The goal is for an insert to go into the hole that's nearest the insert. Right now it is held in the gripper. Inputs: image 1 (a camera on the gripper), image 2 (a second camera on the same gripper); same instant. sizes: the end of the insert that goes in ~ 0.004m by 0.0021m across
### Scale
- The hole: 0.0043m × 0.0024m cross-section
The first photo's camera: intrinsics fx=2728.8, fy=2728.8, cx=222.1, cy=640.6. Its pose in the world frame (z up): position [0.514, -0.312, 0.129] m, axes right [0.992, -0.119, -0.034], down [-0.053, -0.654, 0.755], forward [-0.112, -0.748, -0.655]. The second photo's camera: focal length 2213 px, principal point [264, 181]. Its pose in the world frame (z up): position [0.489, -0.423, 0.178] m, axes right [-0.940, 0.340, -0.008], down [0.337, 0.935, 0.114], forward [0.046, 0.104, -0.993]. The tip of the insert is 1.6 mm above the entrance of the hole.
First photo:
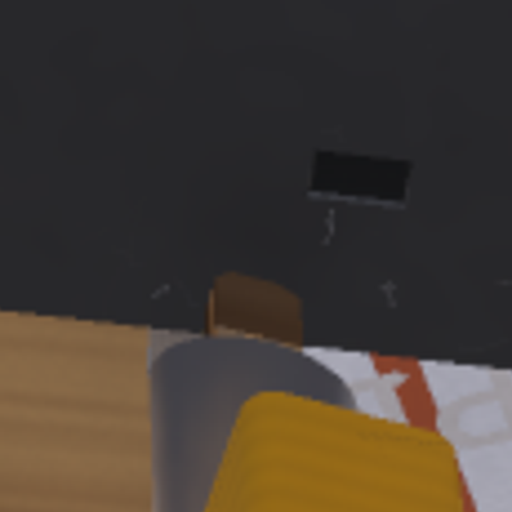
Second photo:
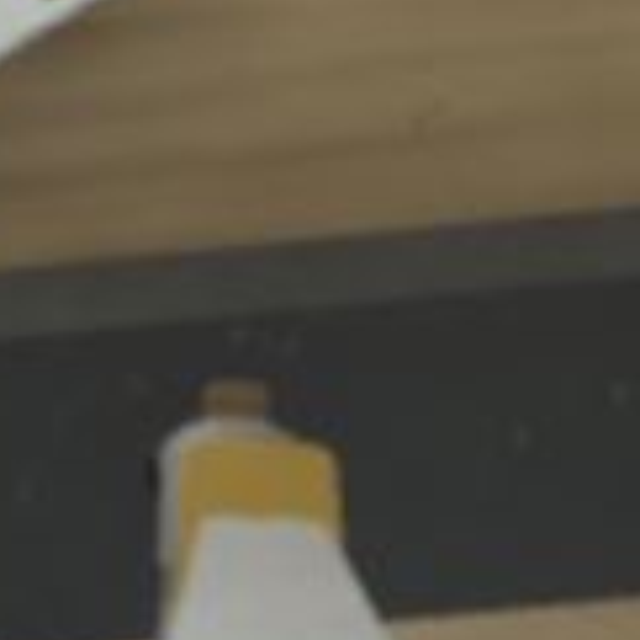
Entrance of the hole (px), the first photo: [360, 179]
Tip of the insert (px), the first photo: [251, 288]
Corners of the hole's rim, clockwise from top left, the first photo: [317, 153], [412, 164], [402, 205], [309, 193]
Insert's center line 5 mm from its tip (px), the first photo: [252, 341]
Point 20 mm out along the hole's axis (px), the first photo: [360, 500]
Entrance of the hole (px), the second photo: [183, 476]
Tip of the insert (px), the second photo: [234, 389]
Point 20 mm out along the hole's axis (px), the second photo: [167, 561]
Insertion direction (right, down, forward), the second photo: [0.01, -0.11, 0.99]
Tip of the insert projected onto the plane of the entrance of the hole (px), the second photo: [235, 384]
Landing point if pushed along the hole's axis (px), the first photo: [252, 265]
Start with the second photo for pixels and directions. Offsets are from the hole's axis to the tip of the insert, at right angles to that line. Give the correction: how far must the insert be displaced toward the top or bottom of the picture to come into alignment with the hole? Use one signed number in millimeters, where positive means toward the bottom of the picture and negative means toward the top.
+6 mm
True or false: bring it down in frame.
True
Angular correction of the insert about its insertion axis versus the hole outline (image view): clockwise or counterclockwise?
counterclockwise
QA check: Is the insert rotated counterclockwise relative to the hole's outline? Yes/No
No
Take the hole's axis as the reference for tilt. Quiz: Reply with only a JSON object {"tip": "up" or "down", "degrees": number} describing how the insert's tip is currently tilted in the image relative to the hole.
{"tip": "up", "degrees": 14}
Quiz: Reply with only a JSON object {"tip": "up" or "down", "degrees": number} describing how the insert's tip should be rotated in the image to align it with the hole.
{"tip": "down", "degrees": 14}
